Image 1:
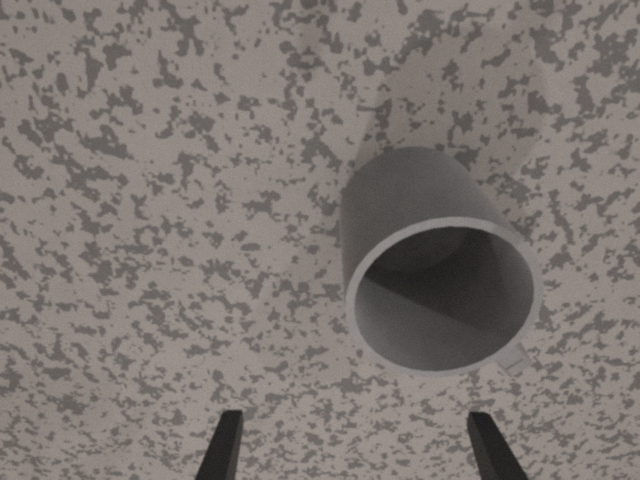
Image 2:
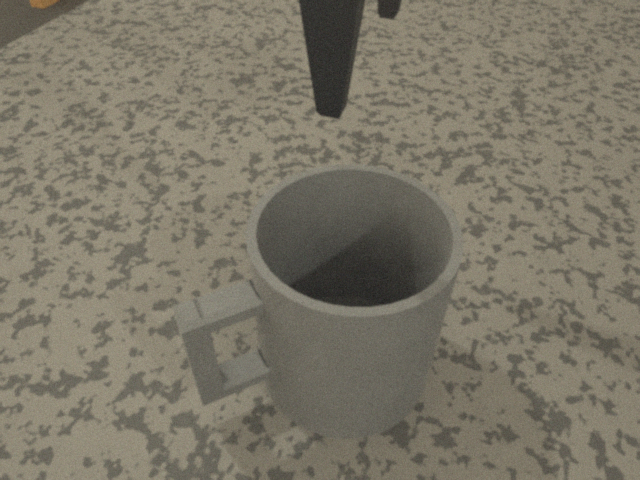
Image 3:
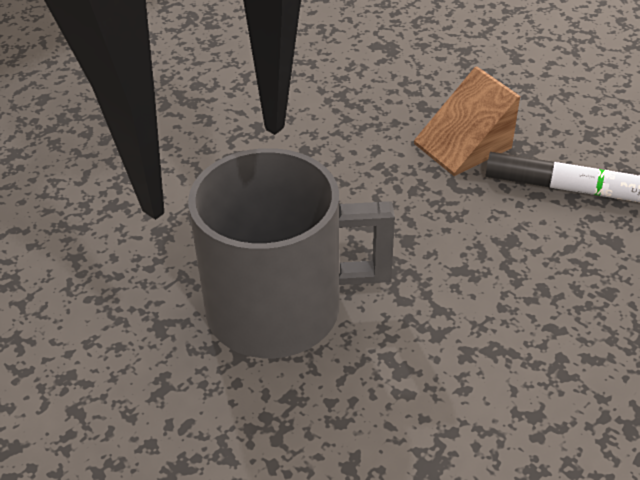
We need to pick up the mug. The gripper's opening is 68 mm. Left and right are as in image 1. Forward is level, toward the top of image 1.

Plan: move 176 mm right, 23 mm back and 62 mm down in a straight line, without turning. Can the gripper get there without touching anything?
Yes.
